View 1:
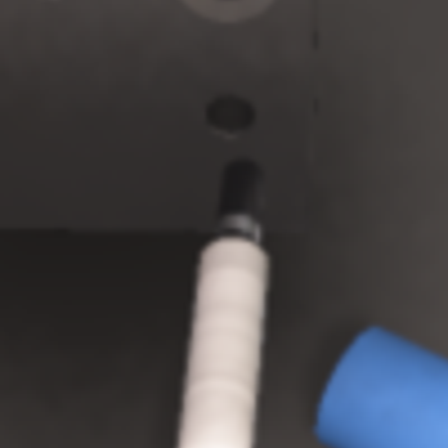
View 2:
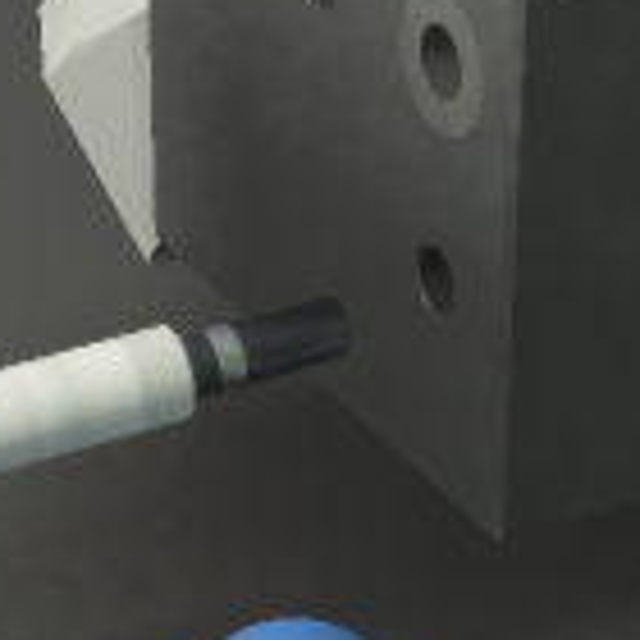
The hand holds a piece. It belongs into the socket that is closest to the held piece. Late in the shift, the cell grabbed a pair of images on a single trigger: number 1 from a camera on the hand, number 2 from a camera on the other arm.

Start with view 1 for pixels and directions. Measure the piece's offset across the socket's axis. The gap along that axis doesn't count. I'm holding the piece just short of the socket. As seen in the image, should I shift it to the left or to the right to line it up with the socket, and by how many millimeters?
To the left, 1.9 mm
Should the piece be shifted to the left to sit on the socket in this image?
Yes
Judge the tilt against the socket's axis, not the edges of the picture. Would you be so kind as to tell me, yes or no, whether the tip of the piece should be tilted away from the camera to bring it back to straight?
Yes
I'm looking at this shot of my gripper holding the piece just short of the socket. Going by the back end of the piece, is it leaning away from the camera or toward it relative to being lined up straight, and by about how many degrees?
Away from the camera, 2°
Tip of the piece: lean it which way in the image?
Left
